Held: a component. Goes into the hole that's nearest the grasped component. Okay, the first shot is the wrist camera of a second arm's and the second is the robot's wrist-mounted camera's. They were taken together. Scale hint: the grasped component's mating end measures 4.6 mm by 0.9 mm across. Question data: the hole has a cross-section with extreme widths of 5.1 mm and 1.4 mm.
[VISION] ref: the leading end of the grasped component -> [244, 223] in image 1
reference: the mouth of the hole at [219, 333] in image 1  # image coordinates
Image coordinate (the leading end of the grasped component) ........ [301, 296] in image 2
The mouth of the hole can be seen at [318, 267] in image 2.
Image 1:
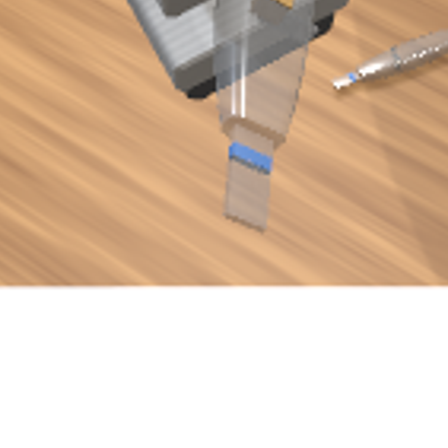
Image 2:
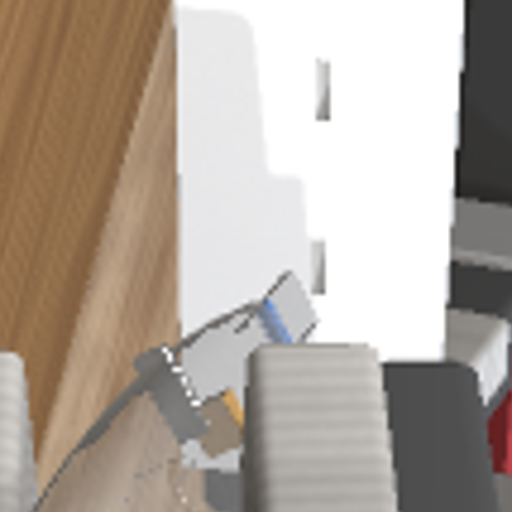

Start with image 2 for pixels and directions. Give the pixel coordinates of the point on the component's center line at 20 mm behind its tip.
[231, 390]
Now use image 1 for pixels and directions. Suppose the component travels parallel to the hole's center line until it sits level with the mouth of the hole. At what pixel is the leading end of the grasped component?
[245, 333]
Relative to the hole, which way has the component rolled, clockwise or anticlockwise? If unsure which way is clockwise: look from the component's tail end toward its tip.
anticlockwise
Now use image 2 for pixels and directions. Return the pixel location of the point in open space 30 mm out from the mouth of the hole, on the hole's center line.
[270, 433]
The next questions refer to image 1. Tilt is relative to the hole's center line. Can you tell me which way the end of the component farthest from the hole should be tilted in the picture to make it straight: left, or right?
Left
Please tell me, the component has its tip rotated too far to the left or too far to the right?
Too far to the left.
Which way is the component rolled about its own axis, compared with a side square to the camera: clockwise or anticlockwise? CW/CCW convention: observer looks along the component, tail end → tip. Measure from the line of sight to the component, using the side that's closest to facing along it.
anticlockwise
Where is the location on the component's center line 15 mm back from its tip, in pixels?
[255, 104]
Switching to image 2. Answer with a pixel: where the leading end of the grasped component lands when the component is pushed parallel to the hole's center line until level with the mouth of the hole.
[318, 240]
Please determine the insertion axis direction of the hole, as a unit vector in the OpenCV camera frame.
[0.18, -0.46, 0.87]
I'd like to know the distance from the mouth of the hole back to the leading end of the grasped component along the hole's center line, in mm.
12
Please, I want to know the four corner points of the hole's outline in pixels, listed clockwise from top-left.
[310, 239], [326, 240], [325, 295], [309, 294]
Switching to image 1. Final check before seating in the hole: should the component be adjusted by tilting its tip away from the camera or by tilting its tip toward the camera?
It should be adjusted by tilting its tip 7° away from the camera.
